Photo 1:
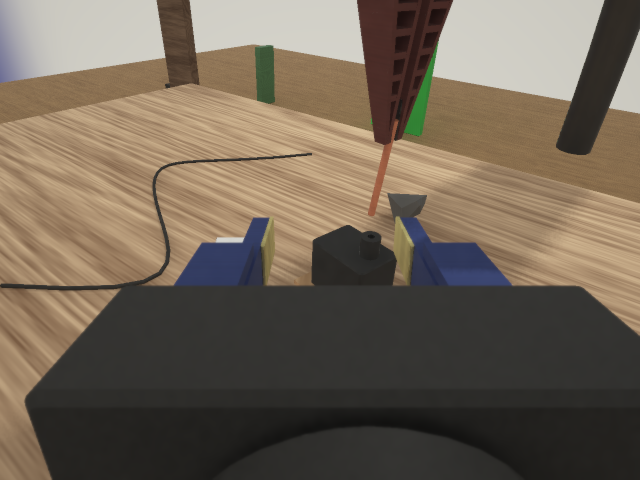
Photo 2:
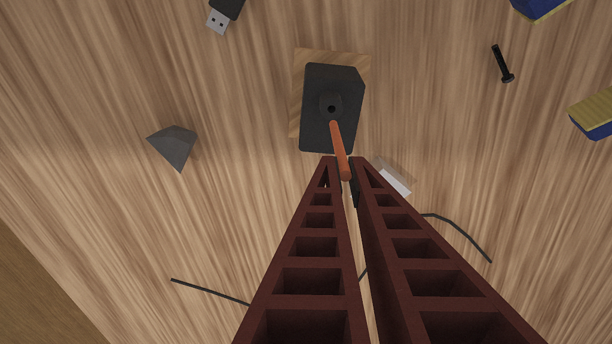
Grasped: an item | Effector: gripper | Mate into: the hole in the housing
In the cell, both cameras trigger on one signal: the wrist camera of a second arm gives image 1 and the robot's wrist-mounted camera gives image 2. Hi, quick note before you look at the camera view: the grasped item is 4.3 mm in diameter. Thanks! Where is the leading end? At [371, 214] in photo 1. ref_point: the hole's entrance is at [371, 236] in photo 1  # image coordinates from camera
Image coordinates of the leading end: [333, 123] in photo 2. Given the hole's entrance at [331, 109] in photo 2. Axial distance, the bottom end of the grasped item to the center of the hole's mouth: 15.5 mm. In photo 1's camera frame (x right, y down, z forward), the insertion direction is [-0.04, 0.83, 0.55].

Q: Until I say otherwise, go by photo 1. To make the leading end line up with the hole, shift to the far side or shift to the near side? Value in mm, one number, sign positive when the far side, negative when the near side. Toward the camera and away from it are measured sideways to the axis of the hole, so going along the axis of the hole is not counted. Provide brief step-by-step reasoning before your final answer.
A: Photo 1: leading end at [371, 214], hole at [371, 236]
Photo 2: leading end at [333, 123], hole at [331, 109]
Let g be the gap along the axis, d the offset away from photo 1's camera, and s the offset to the right in photo 1
s ≈ -1.8 mm
In photo 1 it looks 13.7 mm out along the axis: 0.84 g + 0.54 d = 13.7
In photo 2 it looks -0.5 mm across the axis (right is positive): -0.93 d - 0.38 s = -0.5
Solving: g = 15.5 mm, d = 1.3 mm
So: -1.3

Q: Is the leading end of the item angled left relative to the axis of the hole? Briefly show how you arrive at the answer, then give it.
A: Leading end at [371, 214]
30 mm back along its center line: [381, 171]
If it were straight, that would be at [376, 169]
The difference has a component of 5.3 px right
At about 1.74 px/mm, that's 5.3 / 1.74 = 3.0 mm
Its rear end leans asin(3.0 / 30) = 6° that way, so its leading end points left
So: yes

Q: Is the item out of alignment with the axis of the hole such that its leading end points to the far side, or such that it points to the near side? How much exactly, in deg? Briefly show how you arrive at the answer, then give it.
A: Leading end at [371, 214]
30 mm back along its center line: [381, 171]
If it were straight, that would be at [376, 169]
The difference has a component of 1.3 px to the near side
At about 0.71 px/mm, that's 1.3 / 0.71 = 1.8 mm
Its rear end leans asin(1.8 / 30) = 3° that way, so its leading end points to the far side
So: 3° to the far side

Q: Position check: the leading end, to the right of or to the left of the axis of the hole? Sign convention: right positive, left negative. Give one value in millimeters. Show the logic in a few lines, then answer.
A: Leading end at [371, 214], hole at [371, 236]
Gap along the axis ≈ 15.5 mm
Pushed straight in, it lands at [368, 235]
Its miss has a component of 2.8 px left
Scale that way ≈ 1.57 px/mm
Offset = 2.8 / 1.57 = 1.8 mm
So: -1.8
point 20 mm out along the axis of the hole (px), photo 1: [374, 209]
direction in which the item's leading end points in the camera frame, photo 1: [-0.13, 0.78, 0.61]
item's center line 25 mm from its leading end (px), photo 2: [337, 140]
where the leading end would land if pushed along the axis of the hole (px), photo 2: [331, 112]
